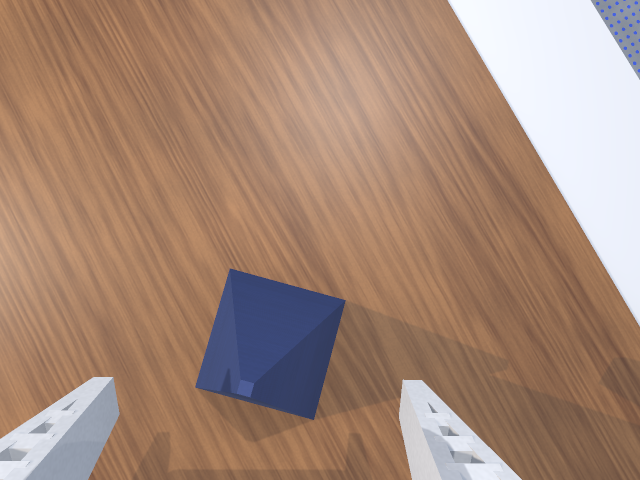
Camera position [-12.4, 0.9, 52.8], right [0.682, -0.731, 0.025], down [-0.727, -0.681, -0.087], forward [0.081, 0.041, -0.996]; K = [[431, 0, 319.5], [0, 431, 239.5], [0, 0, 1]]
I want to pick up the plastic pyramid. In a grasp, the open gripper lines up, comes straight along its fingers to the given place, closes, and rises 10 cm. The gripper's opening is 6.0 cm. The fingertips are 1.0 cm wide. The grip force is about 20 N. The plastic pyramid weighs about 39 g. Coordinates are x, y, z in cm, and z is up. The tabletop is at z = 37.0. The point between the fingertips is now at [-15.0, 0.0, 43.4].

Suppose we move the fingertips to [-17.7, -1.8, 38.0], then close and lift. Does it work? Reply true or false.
false

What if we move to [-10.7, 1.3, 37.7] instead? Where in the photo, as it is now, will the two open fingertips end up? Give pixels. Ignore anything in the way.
[248, 234] and [417, 237]

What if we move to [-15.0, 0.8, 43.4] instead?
[87, 367] and [371, 370]
